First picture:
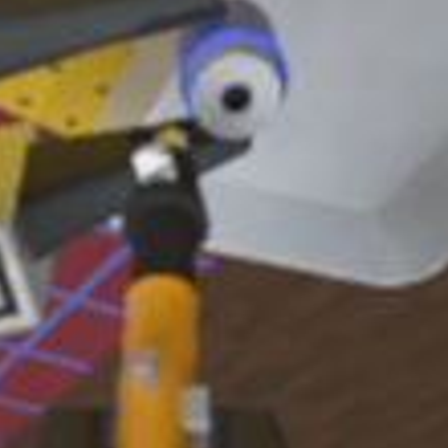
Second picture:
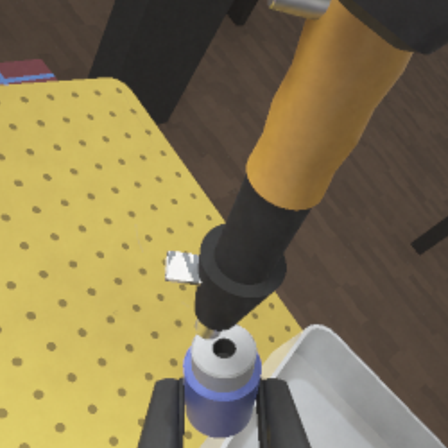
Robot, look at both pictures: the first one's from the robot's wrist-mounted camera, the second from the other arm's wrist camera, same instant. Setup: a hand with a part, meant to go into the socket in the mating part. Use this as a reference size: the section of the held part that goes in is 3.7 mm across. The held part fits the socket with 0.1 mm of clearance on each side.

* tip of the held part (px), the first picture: (170, 141)
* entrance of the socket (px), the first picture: (236, 98)
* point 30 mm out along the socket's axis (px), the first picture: (254, 190)
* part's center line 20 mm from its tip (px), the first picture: (164, 253)
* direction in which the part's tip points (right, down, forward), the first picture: [0.08, -0.71, 0.70]
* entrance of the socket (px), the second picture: (224, 348)
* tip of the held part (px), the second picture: (207, 328)
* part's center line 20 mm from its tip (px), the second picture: (257, 233)
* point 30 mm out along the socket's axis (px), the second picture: (235, 218)
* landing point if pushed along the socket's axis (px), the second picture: (205, 391)
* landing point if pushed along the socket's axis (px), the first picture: (168, 89)
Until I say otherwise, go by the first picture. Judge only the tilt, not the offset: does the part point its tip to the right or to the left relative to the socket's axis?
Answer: right
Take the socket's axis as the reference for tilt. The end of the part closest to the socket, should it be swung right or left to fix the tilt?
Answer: It should be swung left.
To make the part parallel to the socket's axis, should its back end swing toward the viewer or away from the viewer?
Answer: toward
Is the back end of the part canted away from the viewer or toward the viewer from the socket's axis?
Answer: away
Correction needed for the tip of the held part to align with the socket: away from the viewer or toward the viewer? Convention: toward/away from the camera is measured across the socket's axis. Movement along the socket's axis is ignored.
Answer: away
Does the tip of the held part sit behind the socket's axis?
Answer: no
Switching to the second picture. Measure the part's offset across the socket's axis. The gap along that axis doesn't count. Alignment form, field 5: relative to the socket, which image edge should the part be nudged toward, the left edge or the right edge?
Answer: Right edge
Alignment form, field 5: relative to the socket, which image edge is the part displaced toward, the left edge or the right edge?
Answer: Left edge
